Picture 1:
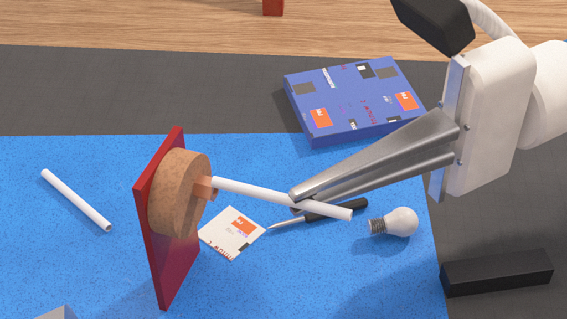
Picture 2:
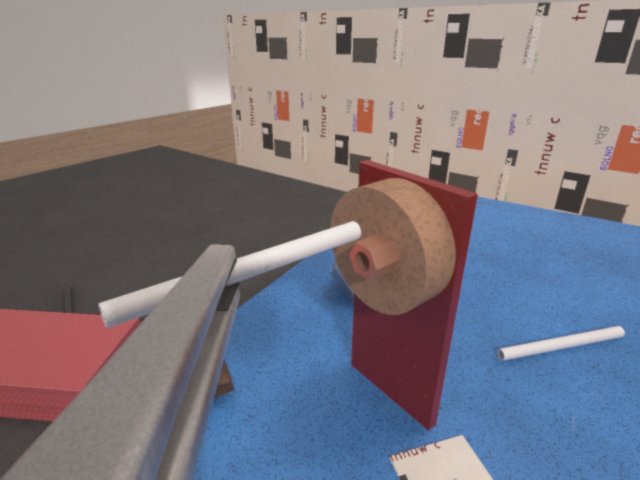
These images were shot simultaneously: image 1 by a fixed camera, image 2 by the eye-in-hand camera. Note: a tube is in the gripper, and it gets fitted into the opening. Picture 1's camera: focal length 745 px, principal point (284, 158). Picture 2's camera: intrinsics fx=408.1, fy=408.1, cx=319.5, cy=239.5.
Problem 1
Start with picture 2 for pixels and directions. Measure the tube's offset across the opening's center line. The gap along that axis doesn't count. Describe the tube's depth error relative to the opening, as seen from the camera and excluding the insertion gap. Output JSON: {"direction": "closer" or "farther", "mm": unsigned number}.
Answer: {"direction": "closer", "mm": 5}
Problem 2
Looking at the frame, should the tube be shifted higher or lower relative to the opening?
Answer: Lower
